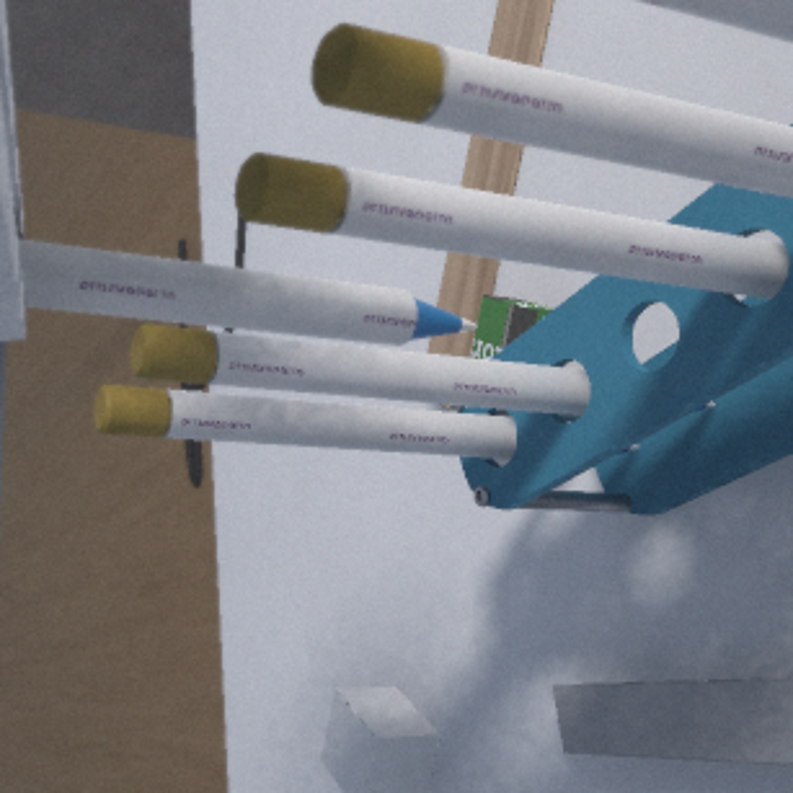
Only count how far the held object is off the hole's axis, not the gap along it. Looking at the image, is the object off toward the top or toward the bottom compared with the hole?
It's off toward the bottom of the image.

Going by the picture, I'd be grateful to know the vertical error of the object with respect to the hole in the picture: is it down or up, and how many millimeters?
Down, 2 mm

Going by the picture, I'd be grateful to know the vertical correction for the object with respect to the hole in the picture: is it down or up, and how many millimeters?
Up, 2 mm
